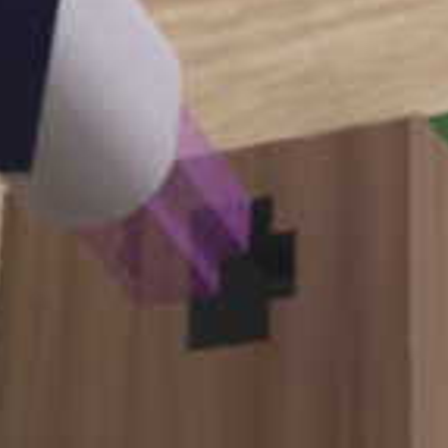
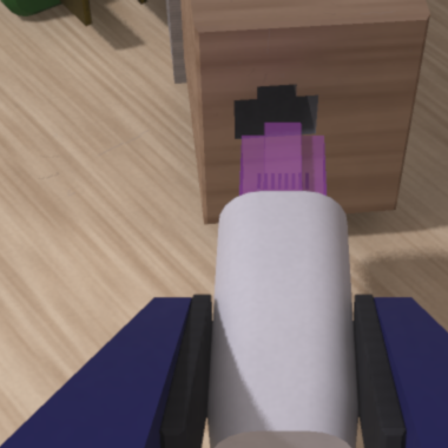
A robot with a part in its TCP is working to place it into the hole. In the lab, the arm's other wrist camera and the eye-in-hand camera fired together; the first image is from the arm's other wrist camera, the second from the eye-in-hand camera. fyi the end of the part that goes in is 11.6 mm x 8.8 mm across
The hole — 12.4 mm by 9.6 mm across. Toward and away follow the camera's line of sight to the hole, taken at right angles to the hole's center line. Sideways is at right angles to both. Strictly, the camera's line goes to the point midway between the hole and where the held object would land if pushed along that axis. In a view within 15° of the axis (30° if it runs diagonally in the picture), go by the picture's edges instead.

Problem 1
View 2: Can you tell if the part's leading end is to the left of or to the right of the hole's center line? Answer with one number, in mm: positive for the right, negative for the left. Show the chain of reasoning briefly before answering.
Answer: Leading end at x=283, y=153, hole at x=275, y=117
Gap along the axis ≈ 7.7 mm
Pushed straight in, it lands at x=276, y=117
Its miss has a component of 0.2 px to the right
Scale that way ≈ 6.76 px/mm
Offset = 0.2 / 6.76 = 0.0 mm
So: 0.0
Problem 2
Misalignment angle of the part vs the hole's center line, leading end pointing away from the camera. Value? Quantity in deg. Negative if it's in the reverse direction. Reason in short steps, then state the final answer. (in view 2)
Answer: If it were straight, the part would be seen about 43° from end-on
It's seen about 39° from end-on
Its back end leans 43 - 39 = 4° nearer to the camera, so its leading end points further from the camera
So: 4
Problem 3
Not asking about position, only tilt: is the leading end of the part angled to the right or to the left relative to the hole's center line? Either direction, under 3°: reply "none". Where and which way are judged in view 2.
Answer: right
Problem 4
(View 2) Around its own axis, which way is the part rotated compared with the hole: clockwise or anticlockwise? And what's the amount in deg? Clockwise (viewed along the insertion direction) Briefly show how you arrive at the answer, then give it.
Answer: Across its leading end, its midline runs from x=242, y=153 to x=323, y=152
Matched to the hole, that would run from x=242, y=152 to x=323, y=153
So it's rolled about 2° anticlockwise
So: 2° anticlockwise
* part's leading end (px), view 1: x=183, y=237
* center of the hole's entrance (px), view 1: x=228, y=273
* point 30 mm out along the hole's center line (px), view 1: x=38, y=117
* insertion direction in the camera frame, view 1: [0.52, 0.45, 0.73]
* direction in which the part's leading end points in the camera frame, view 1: [0.45, 0.57, 0.68]
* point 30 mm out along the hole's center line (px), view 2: x=305, y=270
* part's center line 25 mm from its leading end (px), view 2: x=283, y=278
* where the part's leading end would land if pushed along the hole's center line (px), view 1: x=228, y=274
